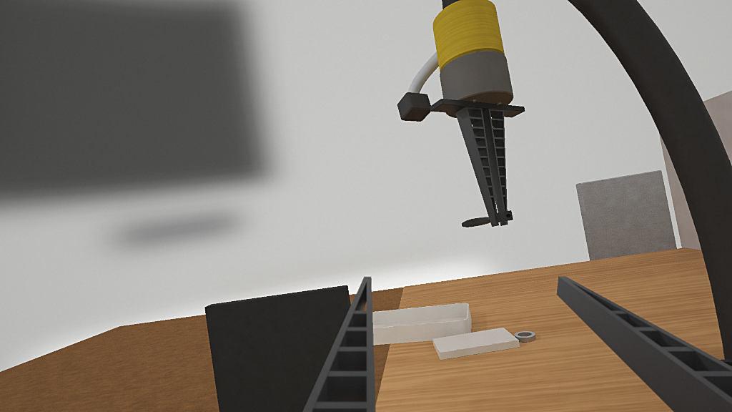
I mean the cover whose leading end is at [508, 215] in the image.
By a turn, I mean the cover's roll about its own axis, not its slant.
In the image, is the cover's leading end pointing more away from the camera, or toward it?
toward
